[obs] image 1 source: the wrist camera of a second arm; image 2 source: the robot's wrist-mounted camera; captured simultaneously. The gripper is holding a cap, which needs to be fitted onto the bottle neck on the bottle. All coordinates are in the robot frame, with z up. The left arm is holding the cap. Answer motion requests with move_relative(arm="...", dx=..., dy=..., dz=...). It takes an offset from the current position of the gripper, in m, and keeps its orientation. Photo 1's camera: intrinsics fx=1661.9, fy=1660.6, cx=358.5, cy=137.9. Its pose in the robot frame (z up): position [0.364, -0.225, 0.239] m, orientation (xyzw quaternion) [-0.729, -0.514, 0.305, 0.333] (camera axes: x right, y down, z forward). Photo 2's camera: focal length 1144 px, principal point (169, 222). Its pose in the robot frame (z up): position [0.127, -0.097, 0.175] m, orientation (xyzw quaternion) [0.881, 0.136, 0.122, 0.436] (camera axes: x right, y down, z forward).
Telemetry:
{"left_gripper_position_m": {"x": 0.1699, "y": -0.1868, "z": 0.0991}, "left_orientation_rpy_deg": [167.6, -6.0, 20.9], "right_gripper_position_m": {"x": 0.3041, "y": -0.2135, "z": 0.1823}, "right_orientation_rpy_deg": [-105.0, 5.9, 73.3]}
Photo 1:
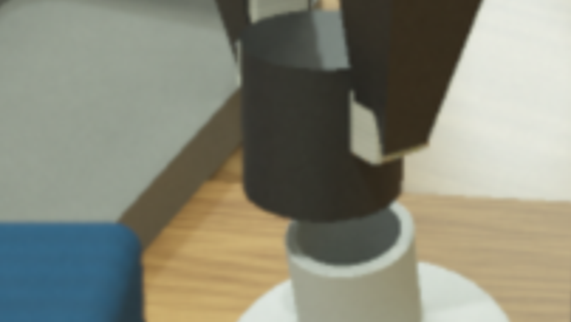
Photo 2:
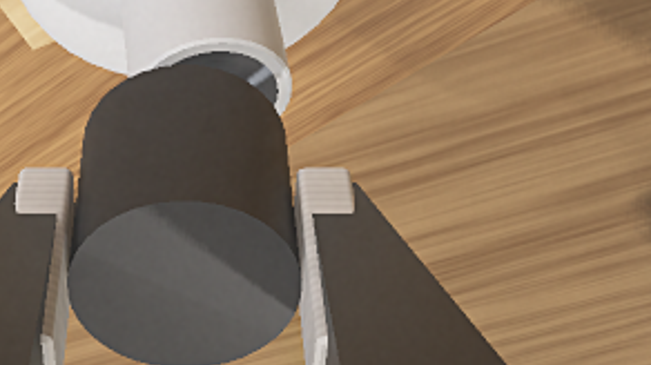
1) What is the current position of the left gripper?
{"x": 0.1699, "y": -0.1868, "z": 0.0991}
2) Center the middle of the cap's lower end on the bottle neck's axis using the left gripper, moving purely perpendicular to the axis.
move_relative(arm="left", dx=0.0035, dy=0.0023, dz=0.0000)
